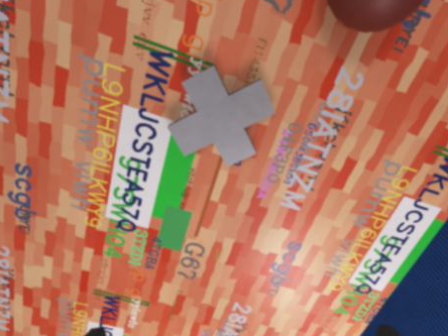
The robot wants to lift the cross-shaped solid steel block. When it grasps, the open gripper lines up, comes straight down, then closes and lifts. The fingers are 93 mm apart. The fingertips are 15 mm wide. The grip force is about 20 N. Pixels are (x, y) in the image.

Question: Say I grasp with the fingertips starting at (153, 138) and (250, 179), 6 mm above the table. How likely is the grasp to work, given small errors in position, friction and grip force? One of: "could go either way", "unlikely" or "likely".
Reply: unlikely
